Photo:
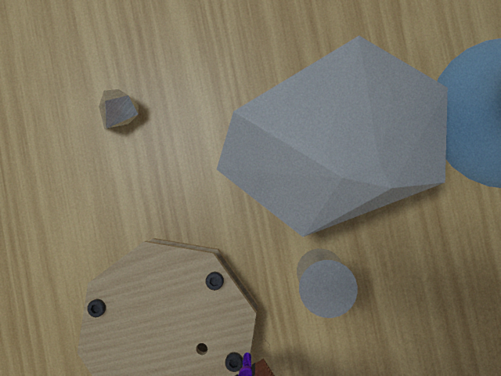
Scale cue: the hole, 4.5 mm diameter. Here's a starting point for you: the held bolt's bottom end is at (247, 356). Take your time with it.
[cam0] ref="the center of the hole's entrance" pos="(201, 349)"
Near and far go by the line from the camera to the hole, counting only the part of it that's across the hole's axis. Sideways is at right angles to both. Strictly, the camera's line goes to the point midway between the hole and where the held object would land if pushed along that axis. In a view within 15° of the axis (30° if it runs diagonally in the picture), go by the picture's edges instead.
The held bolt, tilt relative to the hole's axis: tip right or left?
left
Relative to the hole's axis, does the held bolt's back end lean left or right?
right
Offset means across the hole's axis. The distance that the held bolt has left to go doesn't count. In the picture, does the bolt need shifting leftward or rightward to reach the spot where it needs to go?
It needs shifting leftward.
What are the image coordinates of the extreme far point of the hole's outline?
(199, 354)
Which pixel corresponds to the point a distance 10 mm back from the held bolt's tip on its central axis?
(247, 369)
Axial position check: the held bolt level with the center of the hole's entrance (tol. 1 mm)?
yes
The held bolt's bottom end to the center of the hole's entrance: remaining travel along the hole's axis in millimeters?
0.3 mm
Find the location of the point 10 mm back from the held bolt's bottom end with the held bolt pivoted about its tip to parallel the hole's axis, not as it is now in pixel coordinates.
(244, 368)
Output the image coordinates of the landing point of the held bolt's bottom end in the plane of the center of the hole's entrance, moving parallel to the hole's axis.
(247, 355)
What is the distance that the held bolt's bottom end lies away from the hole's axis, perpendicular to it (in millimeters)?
17.4 mm
